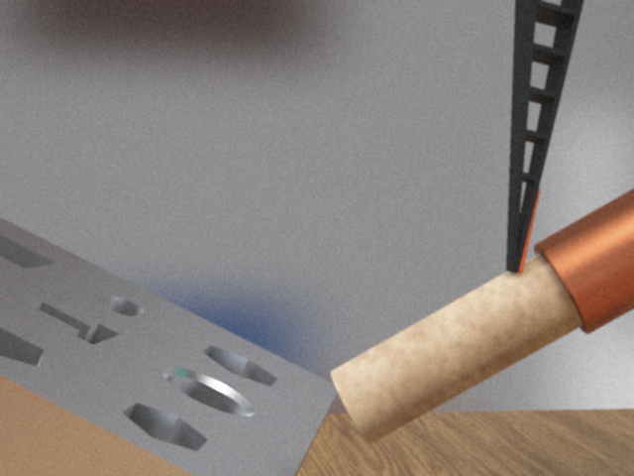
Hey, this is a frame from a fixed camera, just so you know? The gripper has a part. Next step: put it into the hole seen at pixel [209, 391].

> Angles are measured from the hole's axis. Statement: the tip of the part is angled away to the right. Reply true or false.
false

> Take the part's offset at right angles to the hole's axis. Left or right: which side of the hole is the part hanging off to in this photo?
right

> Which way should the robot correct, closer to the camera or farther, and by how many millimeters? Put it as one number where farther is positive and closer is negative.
-7 mm

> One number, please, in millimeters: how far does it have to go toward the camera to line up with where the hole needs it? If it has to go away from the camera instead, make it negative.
+7 mm

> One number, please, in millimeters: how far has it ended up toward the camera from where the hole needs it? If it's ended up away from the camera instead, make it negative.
-7 mm
